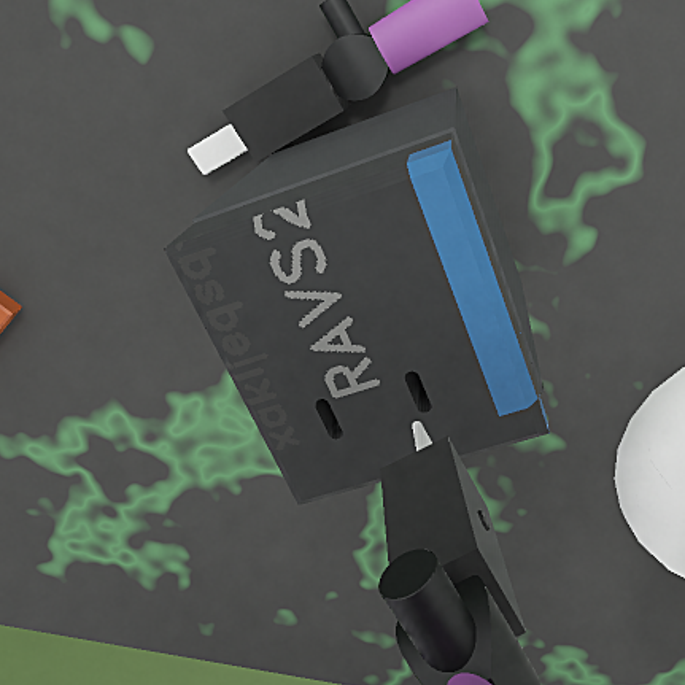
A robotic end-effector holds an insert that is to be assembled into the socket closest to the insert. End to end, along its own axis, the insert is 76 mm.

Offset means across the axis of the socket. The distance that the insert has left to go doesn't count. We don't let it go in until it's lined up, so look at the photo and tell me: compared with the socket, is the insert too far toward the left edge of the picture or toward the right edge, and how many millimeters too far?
Toward the right edge, 1.7 mm
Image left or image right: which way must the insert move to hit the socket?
Image left
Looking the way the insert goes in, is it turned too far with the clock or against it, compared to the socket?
Against it
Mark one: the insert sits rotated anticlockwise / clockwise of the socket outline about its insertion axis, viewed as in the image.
anticlockwise
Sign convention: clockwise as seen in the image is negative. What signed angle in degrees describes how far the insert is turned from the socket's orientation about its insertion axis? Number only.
6
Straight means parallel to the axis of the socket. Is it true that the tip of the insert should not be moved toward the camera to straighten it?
No
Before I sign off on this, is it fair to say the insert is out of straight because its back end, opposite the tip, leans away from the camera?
No
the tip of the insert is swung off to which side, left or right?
left
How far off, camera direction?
4.4 mm too far from the camera.
